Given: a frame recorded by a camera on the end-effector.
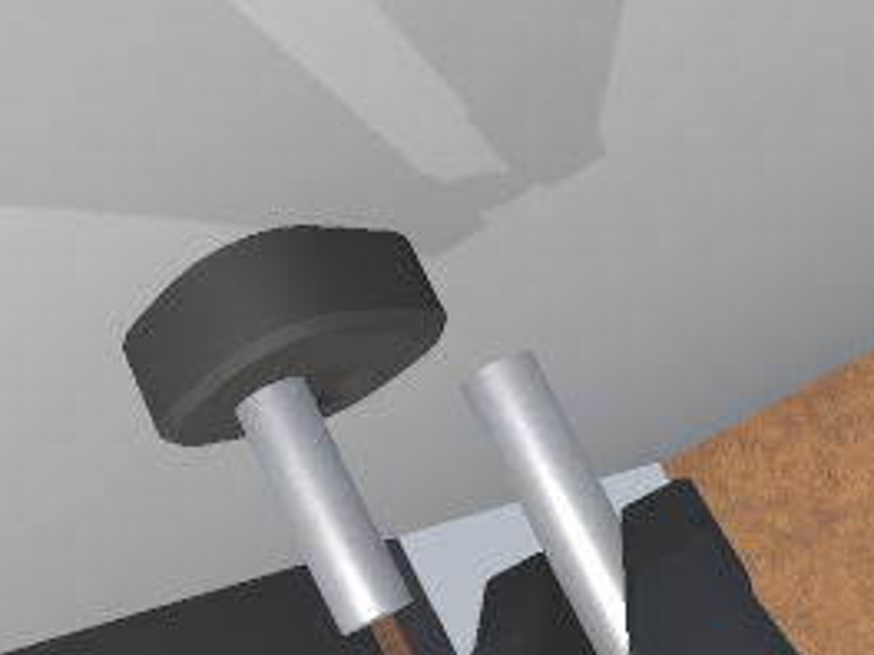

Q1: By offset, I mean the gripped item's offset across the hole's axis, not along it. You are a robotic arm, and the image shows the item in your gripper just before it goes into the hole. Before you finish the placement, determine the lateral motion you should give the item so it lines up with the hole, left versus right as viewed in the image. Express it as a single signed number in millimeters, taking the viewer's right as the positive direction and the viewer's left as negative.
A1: -17.6 mm
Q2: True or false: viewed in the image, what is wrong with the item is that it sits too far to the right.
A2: True
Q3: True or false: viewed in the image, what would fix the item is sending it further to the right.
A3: False
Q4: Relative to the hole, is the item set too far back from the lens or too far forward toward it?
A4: Too far forward toward the lens, 17.5 mm.
